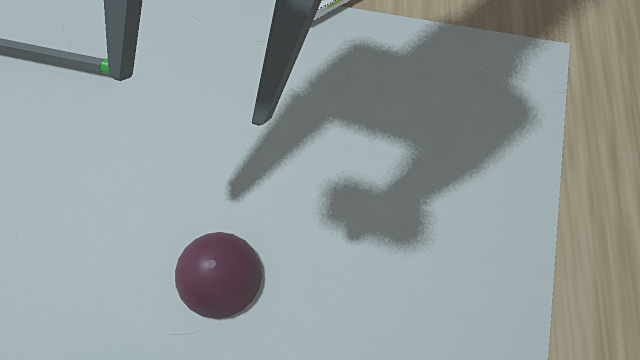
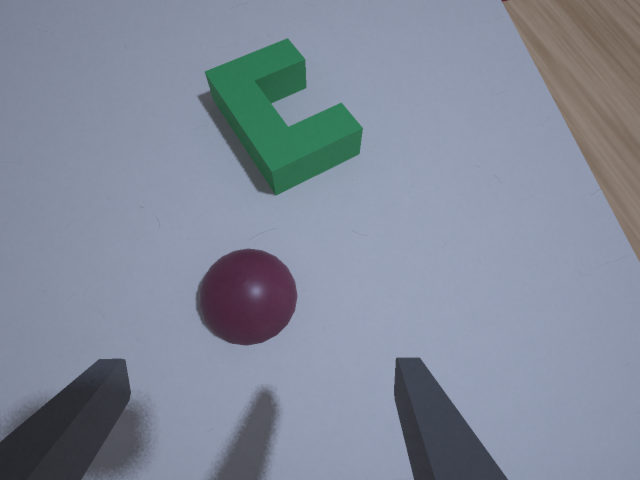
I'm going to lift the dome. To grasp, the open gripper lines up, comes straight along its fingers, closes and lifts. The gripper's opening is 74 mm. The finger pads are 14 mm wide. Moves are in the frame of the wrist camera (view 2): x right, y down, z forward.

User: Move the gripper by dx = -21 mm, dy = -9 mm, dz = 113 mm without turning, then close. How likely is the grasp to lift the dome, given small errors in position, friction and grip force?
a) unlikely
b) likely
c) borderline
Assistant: b
